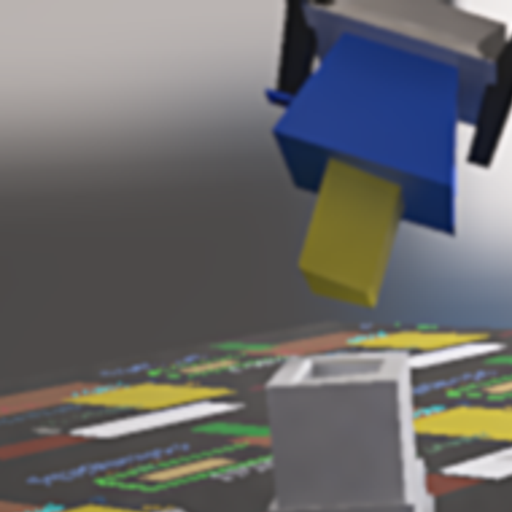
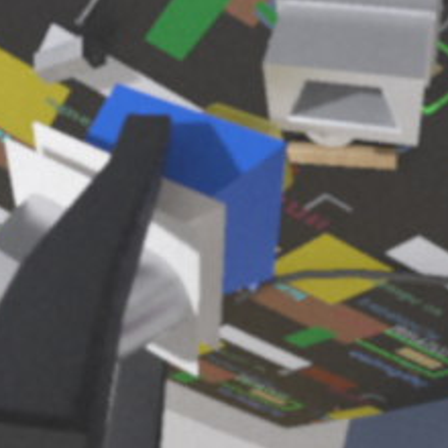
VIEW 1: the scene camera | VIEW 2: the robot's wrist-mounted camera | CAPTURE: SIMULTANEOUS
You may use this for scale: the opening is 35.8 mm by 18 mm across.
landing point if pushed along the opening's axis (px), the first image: [342, 352]
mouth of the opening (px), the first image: [341, 367]
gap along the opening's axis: 15.7 mm
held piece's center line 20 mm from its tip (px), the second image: [209, 167]
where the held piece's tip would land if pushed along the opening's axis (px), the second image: [258, 100]

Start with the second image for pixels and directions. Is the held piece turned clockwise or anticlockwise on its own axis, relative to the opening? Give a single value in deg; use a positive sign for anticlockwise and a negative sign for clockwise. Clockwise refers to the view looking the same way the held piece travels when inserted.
-1
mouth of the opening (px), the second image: [343, 105]

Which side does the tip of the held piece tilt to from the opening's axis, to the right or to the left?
right

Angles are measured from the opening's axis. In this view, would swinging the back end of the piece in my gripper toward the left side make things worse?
Yes

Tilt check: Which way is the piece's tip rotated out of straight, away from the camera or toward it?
The tip is rotated 17° away from the camera.

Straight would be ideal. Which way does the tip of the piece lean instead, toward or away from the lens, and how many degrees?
Away from the lens, 17°
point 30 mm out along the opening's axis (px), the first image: [330, 240]
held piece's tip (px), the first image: [338, 291]
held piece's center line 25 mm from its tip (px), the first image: [366, 197]
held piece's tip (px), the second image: [246, 137]

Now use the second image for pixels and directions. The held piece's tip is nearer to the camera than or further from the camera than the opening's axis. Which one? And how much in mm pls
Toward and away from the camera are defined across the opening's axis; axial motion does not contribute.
8.1 mm further

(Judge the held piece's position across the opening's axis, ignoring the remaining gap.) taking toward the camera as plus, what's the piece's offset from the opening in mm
-8.1 mm
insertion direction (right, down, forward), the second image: [0.31, -0.73, 0.61]
